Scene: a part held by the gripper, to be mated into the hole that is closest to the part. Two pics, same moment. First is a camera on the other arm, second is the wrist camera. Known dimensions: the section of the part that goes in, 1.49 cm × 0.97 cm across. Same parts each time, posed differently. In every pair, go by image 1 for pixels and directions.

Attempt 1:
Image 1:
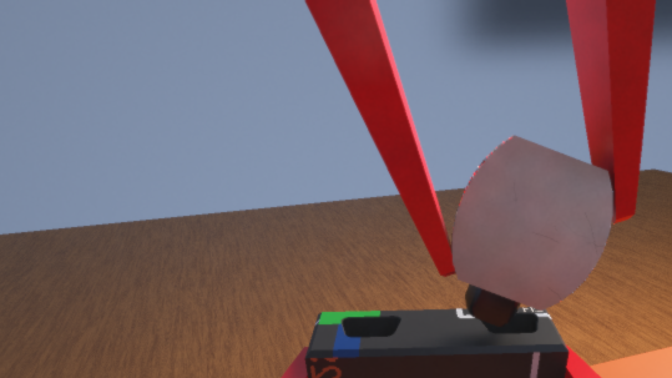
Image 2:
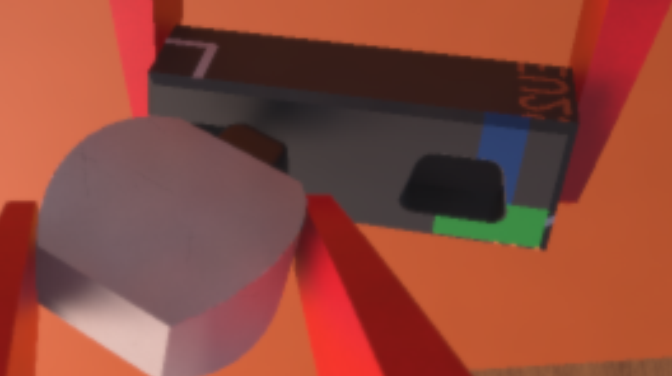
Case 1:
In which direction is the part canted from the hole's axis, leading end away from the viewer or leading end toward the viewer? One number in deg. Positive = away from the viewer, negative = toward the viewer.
-9
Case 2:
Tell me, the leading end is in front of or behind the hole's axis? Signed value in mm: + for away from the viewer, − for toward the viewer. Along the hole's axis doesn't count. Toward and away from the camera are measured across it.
-6
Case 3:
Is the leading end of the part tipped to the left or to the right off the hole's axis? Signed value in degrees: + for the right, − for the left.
-18
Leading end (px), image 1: [486, 317]
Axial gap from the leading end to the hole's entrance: 5 mm

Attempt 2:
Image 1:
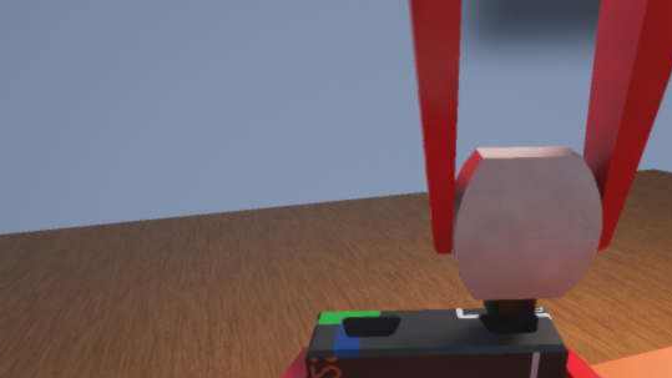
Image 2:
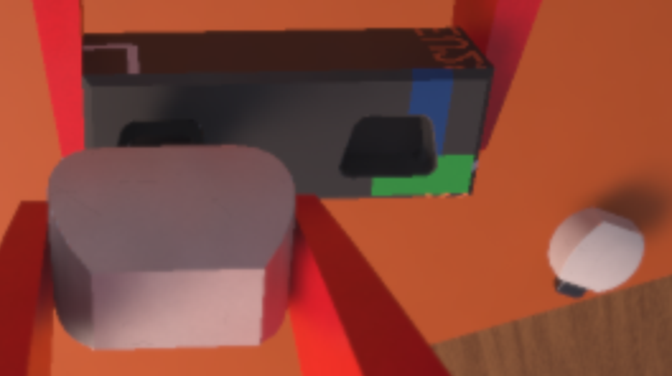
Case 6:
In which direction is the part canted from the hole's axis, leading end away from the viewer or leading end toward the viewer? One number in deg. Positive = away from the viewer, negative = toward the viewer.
0
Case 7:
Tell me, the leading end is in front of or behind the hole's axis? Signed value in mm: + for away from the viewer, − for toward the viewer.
0
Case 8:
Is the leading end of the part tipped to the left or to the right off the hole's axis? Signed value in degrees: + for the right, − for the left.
0
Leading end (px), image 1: [510, 317]
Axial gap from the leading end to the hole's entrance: 2 mm
